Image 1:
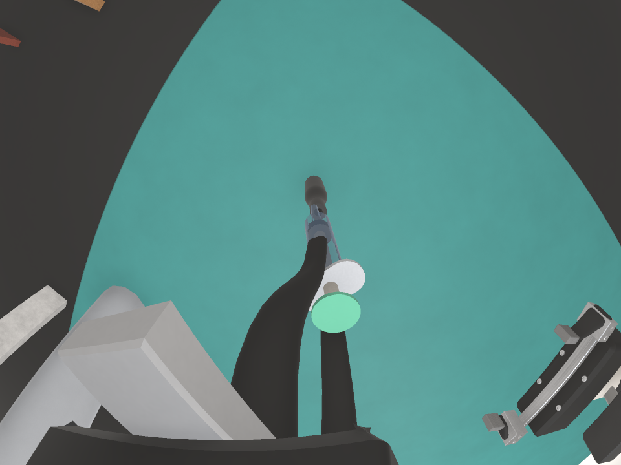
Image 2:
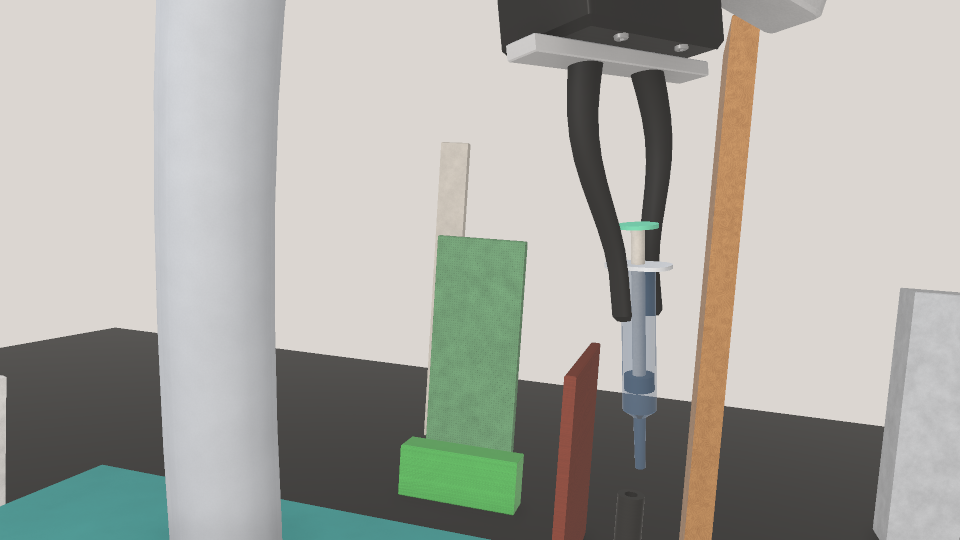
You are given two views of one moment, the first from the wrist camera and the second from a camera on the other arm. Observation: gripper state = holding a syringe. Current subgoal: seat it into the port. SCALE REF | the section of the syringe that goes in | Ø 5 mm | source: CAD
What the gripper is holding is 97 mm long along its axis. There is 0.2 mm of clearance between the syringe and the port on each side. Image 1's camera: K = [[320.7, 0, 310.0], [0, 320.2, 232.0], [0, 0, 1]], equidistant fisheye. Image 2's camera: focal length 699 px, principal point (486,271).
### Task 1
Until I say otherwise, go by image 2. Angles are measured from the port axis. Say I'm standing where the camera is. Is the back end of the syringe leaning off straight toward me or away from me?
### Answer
Toward
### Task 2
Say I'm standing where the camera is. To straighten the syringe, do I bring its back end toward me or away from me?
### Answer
Away
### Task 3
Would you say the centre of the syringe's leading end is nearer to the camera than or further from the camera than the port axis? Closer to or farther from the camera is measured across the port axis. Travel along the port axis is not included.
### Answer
further
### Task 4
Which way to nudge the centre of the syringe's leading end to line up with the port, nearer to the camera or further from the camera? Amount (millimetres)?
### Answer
nearer, 5 mm
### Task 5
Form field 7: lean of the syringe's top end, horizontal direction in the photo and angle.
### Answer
Left, 5°
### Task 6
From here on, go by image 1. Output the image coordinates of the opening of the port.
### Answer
(318,212)
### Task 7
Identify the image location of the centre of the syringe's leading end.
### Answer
(314,207)
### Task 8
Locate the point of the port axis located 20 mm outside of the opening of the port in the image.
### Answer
(319,220)
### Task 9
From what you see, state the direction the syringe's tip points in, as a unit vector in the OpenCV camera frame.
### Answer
[-0.06, -0.41, 0.91]
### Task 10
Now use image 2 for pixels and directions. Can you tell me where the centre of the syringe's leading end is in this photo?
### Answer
(640,467)
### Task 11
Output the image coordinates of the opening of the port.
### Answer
(631,494)
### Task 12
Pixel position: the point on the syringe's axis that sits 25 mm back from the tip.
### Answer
(639,407)
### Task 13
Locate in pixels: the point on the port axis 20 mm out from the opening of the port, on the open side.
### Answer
(635,444)
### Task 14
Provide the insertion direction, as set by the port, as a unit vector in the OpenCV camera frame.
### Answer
[-0.07, 0.99, 0.08]
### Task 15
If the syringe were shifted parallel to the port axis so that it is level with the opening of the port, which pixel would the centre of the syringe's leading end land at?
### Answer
(638,490)
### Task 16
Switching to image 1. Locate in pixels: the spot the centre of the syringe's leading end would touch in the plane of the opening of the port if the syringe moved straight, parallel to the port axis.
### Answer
(313,204)
